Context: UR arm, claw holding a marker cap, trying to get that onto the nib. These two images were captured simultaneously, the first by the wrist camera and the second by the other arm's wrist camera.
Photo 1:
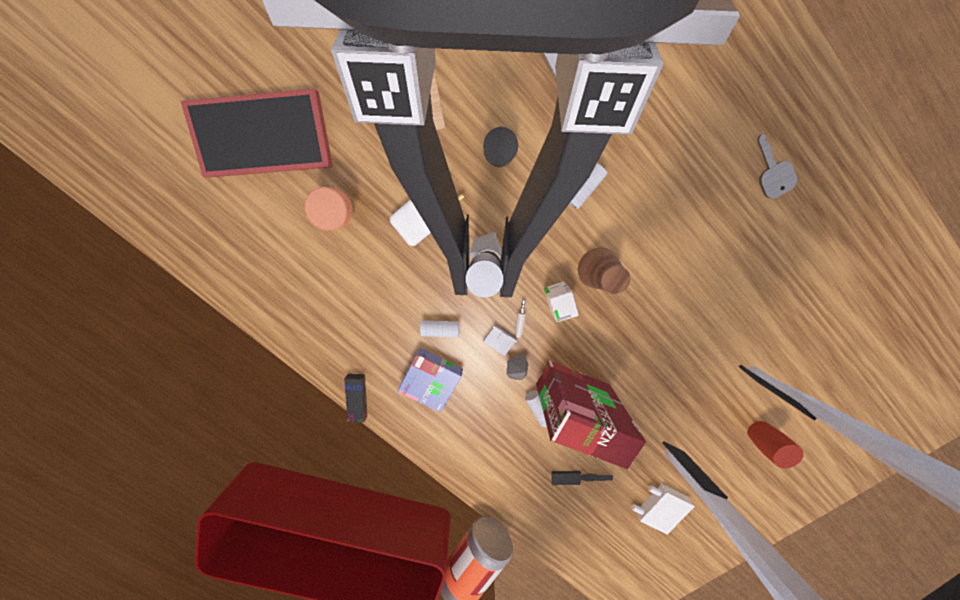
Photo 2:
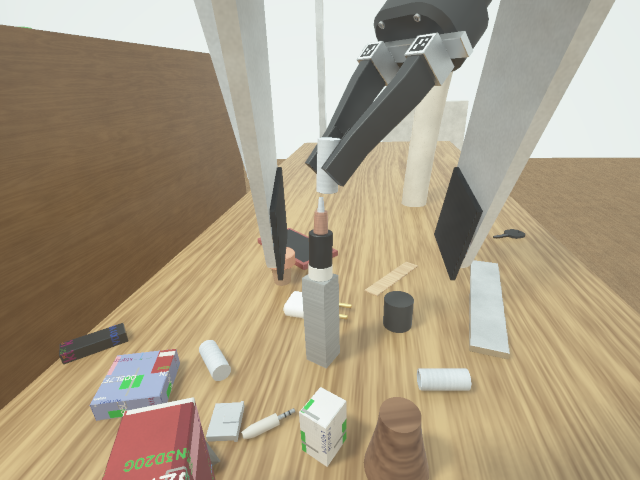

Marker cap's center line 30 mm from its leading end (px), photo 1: (484, 276)
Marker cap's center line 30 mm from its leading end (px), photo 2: (328, 149)
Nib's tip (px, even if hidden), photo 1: (485, 276)

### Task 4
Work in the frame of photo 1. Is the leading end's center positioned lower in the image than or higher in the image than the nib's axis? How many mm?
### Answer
Higher, 5.4 mm

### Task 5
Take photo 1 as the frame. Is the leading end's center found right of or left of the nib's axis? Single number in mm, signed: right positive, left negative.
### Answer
-0.1
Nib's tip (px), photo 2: (321, 197)
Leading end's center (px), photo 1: (484, 267)

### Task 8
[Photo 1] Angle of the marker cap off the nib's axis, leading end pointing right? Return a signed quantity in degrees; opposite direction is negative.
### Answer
-1.9
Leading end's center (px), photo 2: (327, 191)
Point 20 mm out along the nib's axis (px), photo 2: (321, 169)
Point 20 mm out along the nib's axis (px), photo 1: (483, 283)
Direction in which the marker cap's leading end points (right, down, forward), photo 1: [0.01, -0.22, 0.97]
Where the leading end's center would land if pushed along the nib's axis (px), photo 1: (484, 266)
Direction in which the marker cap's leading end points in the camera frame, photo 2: [-0.03, 0.92, 0.38]
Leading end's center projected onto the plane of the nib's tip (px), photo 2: (327, 196)

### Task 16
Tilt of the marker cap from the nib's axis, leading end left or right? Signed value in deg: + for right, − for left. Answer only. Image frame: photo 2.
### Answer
-1.2
